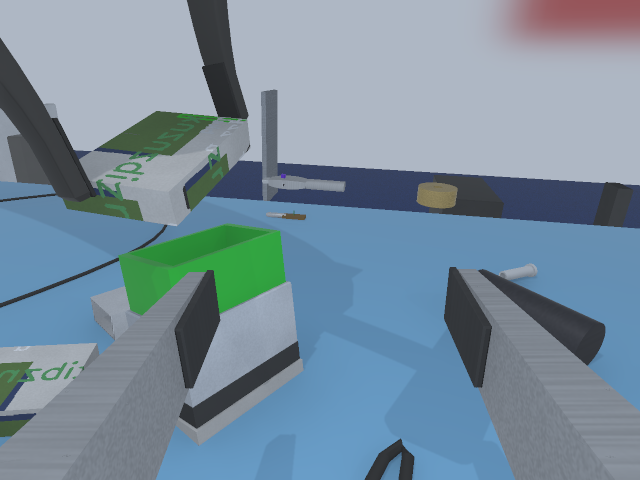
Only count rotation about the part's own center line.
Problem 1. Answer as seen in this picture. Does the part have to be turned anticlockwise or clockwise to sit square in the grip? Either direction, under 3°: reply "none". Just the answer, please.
clockwise
